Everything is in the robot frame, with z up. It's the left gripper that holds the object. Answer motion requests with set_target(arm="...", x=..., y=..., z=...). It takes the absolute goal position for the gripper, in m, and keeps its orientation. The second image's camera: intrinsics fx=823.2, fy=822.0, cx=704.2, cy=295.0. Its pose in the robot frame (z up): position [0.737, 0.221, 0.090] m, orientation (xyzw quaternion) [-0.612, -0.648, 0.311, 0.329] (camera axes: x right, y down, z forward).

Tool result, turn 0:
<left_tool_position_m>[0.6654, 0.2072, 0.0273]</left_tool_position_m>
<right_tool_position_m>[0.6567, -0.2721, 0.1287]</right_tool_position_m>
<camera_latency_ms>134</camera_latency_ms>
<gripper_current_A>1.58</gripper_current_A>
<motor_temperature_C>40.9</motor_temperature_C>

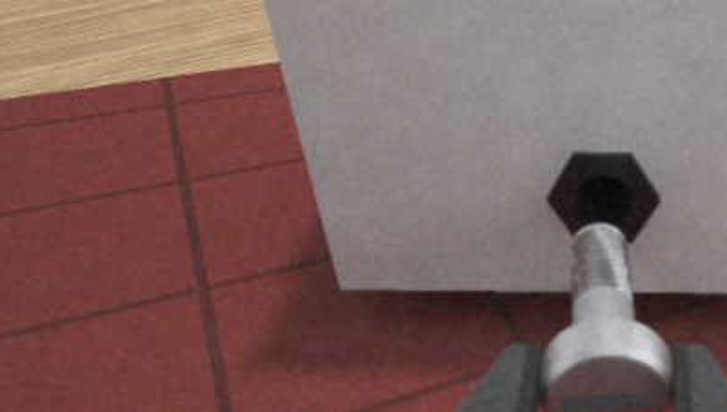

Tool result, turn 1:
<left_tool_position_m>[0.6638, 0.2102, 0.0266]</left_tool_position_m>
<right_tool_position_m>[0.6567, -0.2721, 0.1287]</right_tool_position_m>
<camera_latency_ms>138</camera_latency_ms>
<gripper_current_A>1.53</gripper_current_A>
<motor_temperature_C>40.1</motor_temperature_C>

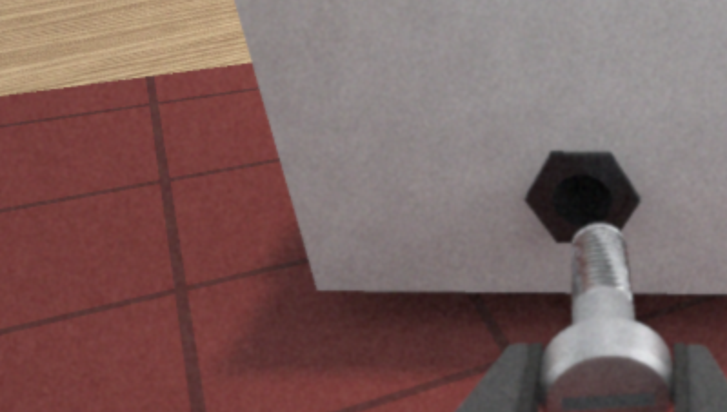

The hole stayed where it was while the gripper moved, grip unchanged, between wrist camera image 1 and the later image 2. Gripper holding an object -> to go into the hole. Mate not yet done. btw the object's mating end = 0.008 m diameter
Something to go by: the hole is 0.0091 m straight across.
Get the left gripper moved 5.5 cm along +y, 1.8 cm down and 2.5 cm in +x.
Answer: set_target(arm="left", x=0.6888, y=0.2652, z=0.0086)
